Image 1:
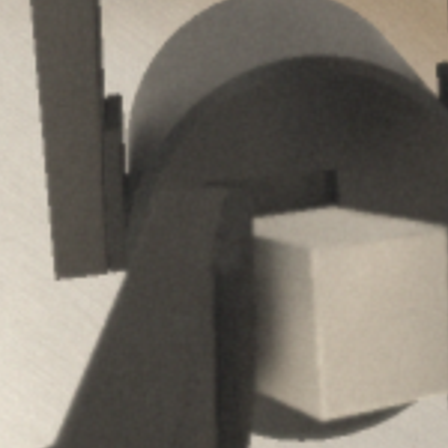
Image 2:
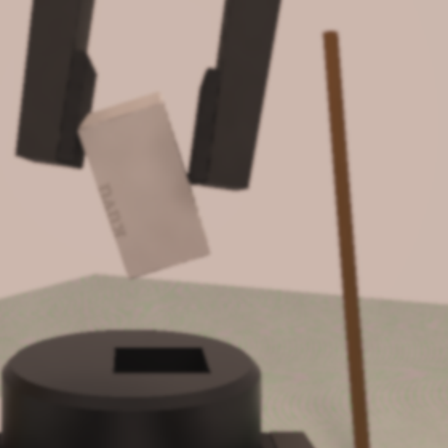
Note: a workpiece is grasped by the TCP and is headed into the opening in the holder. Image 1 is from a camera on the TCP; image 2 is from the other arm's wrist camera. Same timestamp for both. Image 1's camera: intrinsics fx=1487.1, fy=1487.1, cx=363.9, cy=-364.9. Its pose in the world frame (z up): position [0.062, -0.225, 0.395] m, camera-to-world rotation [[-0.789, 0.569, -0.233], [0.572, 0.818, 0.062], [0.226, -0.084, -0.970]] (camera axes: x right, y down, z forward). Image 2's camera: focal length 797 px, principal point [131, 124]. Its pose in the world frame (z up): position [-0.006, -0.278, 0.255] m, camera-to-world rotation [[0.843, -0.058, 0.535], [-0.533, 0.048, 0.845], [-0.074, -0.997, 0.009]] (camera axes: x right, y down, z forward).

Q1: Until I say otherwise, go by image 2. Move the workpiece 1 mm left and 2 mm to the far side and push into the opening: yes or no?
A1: No. Swing the workpiece's back end 17° right and 11° to the far side, pivoting on its tip. Twist it 2° counterclockwise, as seen from its back end. Then make that move, and guide it straight in.

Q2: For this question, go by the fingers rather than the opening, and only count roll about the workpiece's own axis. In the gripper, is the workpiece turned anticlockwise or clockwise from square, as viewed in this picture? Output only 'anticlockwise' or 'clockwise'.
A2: anticlockwise

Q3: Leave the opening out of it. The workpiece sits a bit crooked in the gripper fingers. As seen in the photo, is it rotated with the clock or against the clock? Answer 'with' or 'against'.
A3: against
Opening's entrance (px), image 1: [273, 245]
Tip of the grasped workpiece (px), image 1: [276, 286]
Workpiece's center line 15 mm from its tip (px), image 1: [335, 304]
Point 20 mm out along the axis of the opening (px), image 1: [291, 308]
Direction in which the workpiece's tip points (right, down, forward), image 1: [-0.44, 0.26, 0.86]
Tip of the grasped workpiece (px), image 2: [168, 253]
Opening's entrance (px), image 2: [160, 359]
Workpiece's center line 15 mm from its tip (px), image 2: [141, 172]
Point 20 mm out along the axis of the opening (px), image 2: [160, 244]
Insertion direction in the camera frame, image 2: [0.00, 1.00, -0.02]
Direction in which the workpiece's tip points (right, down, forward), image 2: [0.31, 0.94, 0.16]
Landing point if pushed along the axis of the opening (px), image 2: [168, 362]
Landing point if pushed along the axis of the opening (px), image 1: [261, 230]

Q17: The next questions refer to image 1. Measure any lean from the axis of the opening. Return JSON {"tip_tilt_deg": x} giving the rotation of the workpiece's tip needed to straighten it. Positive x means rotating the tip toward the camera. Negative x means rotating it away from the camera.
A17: {"tip_tilt_deg": 6}

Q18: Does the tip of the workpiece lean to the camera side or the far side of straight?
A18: It leans to the far side, by 6°.
